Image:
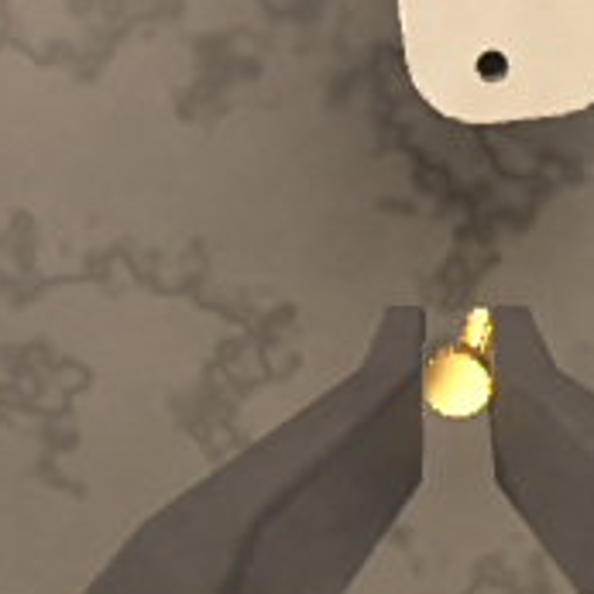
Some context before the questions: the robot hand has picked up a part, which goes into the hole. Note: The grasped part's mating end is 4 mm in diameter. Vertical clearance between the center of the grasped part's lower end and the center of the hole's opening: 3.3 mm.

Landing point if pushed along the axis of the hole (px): x=478, y=314
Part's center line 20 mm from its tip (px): x=456, y=379
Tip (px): x=479, y=320
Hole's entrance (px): x=492, y=66
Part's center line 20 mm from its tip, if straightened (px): x=483, y=364

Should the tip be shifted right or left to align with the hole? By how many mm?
Right, 1.7 mm

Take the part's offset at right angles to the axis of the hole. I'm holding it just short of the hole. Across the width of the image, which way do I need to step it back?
To the right.

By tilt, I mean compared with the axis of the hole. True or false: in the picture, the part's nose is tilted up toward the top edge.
True

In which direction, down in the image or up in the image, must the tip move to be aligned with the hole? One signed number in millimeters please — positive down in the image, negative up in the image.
-38.3
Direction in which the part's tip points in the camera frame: [0.18, -0.38, 0.91]
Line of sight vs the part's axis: 26 degrees

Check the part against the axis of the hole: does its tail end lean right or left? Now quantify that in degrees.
Left, 10 degrees
